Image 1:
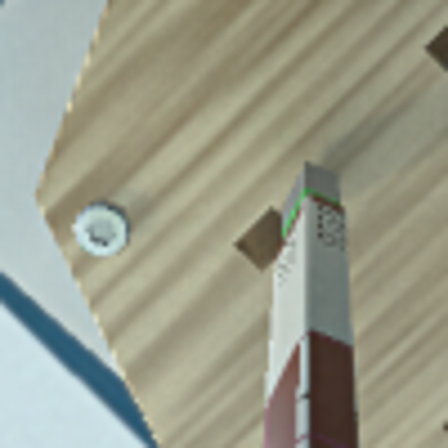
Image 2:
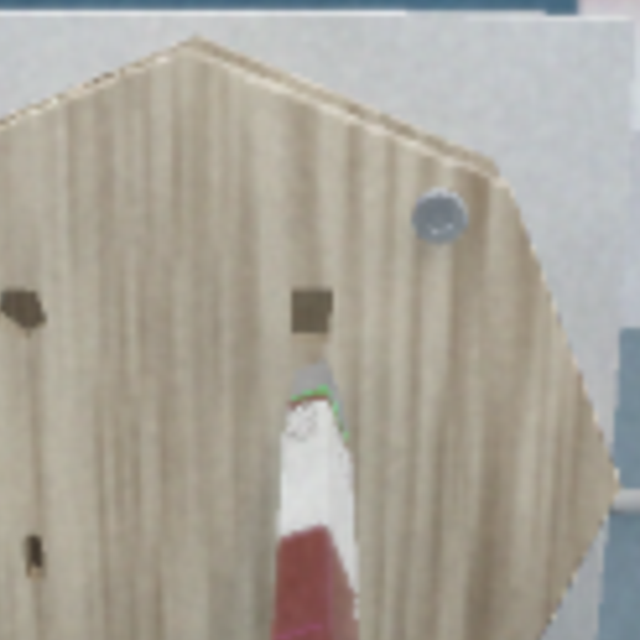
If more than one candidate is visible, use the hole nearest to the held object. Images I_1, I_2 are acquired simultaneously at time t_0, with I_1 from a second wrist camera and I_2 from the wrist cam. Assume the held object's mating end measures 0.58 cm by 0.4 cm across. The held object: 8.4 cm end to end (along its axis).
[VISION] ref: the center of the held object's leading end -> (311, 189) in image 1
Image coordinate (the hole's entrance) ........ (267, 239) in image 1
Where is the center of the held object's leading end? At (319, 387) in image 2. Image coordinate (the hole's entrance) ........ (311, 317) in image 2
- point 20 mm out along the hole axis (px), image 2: (309, 373)
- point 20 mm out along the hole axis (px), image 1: (262, 307)
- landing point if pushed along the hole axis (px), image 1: (310, 185)
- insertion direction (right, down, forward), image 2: [0.00, -0.22, 0.98]
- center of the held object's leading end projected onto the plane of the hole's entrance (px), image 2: (319, 383)
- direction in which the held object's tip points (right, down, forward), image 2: [0.00, -0.21, 0.98]
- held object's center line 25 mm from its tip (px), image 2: (318, 469)
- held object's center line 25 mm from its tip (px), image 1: (310, 273)
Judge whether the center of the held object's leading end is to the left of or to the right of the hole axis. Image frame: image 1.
right
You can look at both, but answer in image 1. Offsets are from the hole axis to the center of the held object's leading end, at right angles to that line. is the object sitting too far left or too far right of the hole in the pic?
too far right
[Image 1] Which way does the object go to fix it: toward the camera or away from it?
Away from the camera, 6.4 mm.
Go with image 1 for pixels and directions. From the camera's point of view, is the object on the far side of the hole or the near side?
The near side
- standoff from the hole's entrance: 1.4 mm
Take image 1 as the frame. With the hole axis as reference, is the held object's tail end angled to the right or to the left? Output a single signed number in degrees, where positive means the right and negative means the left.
0
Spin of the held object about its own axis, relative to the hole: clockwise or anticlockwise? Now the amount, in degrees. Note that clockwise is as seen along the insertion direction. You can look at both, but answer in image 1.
20° anticlockwise
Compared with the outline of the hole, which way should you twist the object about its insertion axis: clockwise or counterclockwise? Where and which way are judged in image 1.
Twist it clockwise.
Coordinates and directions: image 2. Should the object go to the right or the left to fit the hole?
It should go to the left.
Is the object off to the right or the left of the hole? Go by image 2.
It's off to the right.
